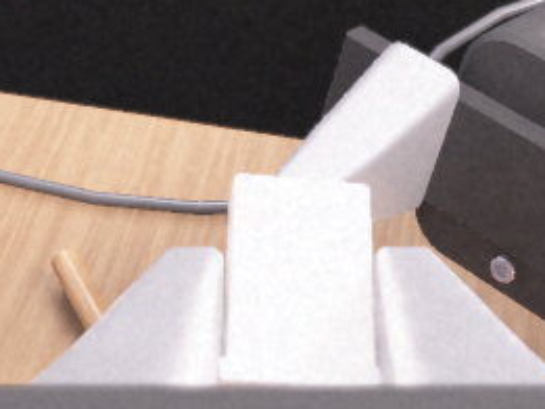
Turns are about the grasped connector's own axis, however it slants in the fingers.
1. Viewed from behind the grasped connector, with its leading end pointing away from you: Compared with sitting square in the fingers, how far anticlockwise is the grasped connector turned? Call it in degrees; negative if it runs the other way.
-9
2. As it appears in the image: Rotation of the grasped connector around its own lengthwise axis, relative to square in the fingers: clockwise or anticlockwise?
Clockwise
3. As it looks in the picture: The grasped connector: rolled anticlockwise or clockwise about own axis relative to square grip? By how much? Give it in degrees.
9 degrees clockwise
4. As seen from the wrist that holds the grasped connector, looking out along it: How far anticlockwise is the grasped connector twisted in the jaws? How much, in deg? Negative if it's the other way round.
-9
